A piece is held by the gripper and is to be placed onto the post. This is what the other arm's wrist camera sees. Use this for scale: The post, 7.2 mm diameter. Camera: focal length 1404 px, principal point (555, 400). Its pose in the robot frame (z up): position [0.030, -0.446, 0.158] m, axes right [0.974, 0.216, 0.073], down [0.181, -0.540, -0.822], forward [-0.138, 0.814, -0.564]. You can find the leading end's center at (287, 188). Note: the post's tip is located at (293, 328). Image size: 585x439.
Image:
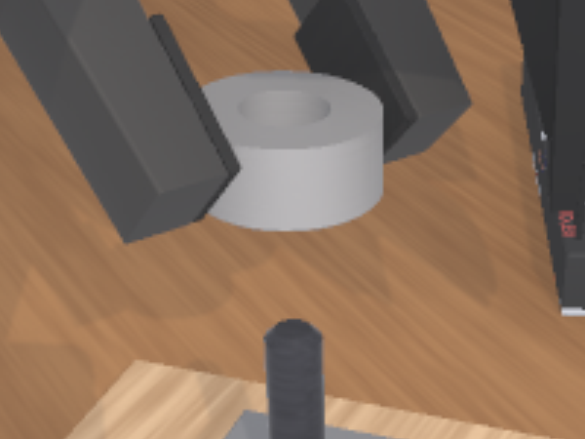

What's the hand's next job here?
It's lined up and straight, so guide it straight on.

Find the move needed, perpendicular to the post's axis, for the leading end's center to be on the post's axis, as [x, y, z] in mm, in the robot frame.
[0.0, 0.0, 0.0]

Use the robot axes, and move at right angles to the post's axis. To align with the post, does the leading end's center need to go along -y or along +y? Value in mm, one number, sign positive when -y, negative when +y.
0.0

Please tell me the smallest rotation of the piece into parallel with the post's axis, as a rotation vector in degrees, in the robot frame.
[0, 0, 0]

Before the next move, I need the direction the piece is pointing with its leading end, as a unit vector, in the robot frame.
[0.00, 0.00, -1.00]
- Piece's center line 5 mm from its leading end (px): (286, 148)
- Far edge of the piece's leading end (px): (286, 148)
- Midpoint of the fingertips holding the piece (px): (306, 170)
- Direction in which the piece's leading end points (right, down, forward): [-0.07, 0.82, 0.56]
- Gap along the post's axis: 19.1 mm
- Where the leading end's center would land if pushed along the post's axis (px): (293, 328)
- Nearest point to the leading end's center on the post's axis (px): (287, 188)
